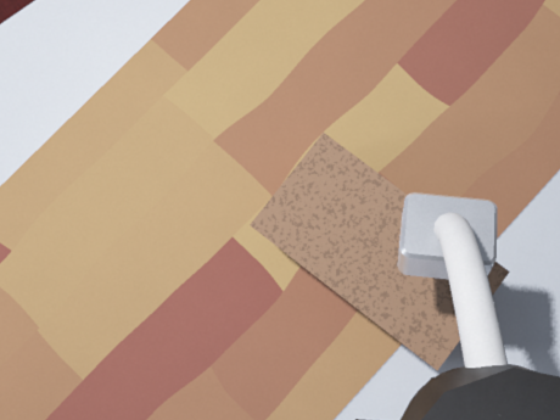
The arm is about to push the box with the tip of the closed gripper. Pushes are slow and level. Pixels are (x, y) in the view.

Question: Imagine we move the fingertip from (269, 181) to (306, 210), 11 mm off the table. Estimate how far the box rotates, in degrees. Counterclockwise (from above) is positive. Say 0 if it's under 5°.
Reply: 0
